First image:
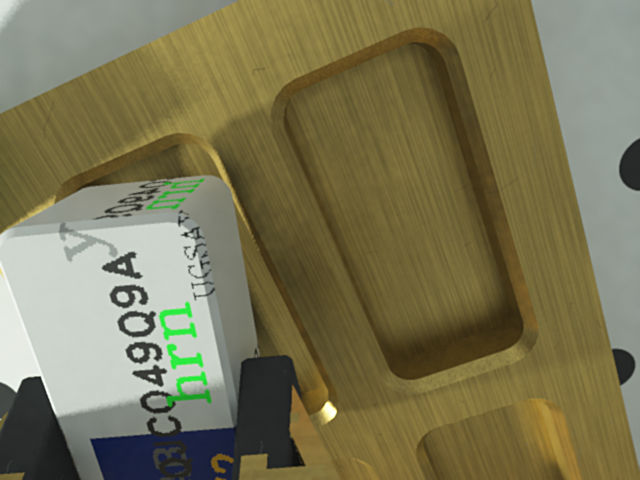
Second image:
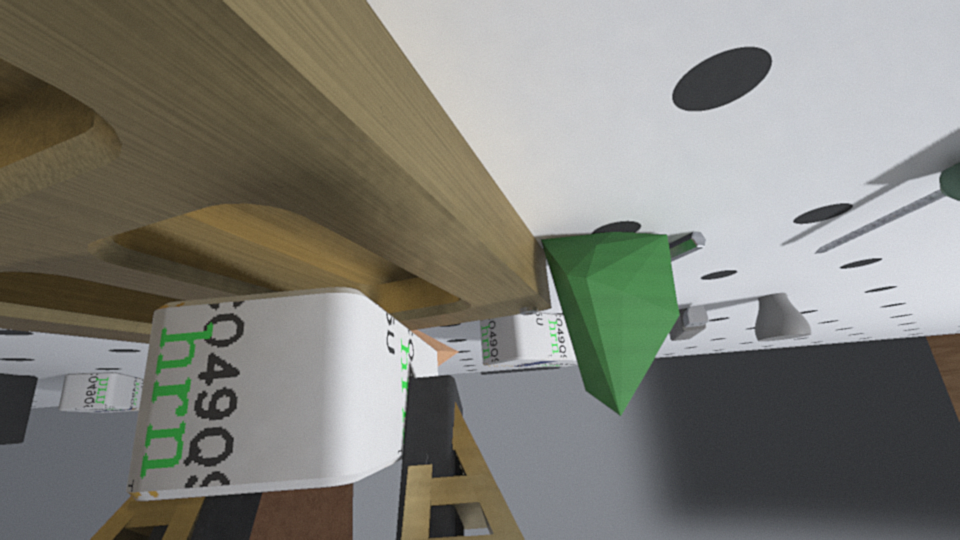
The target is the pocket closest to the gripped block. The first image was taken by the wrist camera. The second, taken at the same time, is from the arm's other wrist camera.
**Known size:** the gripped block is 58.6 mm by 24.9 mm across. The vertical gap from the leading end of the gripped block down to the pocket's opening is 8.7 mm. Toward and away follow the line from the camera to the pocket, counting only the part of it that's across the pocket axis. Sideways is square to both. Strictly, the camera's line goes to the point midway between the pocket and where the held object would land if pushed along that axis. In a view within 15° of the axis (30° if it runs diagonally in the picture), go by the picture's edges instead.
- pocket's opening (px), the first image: (207, 315)
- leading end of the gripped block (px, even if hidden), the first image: (187, 343)
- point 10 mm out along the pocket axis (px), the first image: (195, 344)
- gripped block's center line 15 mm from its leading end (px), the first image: (160, 400)
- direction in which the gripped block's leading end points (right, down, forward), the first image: [0.00, -0.36, 0.93]
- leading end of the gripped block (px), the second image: (343, 334)
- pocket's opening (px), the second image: (335, 288)
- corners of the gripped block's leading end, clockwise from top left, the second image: (153, 303), (351, 285), (434, 349), (339, 357)
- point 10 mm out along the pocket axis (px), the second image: (333, 343)
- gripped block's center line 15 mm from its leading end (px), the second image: (341, 424)
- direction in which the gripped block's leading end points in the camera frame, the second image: [-0.08, -0.95, 0.31]
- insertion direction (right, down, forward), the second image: [-0.08, -0.95, 0.31]
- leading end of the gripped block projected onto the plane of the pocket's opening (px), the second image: (344, 287)
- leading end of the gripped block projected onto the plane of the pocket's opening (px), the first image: (199, 317)
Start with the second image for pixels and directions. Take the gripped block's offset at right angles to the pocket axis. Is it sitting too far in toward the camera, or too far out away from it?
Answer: Too far in toward the camera
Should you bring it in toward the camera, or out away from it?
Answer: Out away from it
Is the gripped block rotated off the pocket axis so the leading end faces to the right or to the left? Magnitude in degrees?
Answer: 0°
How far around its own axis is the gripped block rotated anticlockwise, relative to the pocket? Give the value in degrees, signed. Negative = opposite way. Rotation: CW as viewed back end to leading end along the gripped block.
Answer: -17
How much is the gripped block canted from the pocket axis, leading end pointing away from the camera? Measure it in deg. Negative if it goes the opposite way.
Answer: 0
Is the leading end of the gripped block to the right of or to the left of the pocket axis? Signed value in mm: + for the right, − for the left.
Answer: +1.5
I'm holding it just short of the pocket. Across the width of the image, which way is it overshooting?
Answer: To the right.
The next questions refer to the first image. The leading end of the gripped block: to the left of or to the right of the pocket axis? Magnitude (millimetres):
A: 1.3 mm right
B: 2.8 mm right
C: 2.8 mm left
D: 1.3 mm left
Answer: D
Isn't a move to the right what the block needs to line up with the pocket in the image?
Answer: Yes
